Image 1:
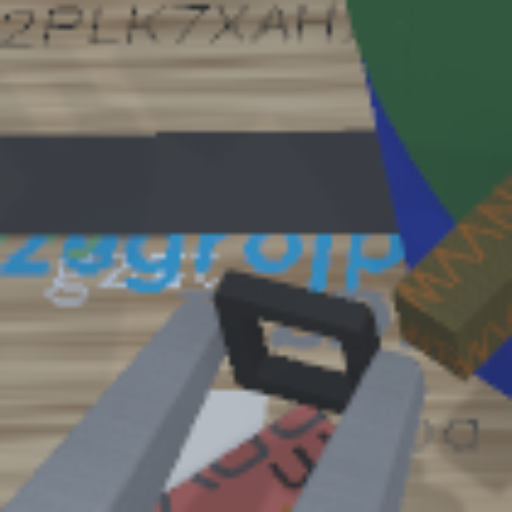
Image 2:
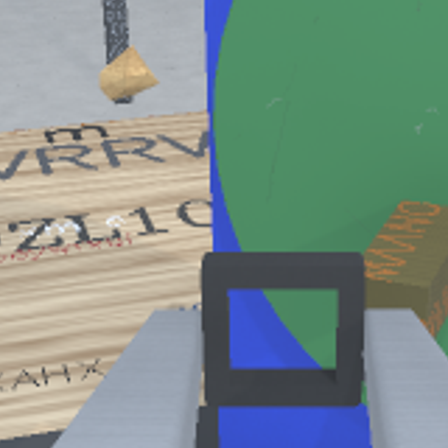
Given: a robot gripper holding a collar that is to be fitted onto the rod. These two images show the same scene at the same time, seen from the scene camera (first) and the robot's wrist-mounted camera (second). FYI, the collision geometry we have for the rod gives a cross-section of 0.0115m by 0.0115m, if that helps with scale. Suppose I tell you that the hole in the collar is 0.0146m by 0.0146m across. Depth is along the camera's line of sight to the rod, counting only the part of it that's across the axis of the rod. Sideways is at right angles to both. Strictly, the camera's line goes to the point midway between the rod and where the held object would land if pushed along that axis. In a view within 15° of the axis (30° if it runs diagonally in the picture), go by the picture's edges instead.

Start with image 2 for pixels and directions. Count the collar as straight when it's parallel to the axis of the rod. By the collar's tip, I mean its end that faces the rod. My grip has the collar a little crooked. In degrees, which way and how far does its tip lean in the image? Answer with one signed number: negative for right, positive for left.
17°
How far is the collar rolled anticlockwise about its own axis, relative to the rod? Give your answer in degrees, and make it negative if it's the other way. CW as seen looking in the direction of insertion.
0
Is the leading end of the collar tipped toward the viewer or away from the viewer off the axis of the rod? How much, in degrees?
11° away
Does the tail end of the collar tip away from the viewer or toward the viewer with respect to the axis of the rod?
Toward
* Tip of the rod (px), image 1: (428, 336)
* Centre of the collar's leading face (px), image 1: (309, 333)
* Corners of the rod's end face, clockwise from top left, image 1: (390, 289), (455, 333), (465, 382), (402, 339)
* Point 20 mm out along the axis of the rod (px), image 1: (326, 437)
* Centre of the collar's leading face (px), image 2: (283, 322)
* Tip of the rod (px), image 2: (386, 317)
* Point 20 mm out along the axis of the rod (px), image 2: (342, 389)
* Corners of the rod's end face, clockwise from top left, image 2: (348, 274), (428, 287), (424, 359), (346, 345)
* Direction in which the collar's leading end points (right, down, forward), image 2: [0.00, -0.46, 0.89]
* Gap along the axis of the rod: 10.4 mm
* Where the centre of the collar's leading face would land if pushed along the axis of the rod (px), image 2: (308, 288)
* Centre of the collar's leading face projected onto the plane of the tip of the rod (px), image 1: (362, 282)
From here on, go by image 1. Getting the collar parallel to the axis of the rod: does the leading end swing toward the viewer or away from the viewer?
Toward
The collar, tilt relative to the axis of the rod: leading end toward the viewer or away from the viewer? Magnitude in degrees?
12° away
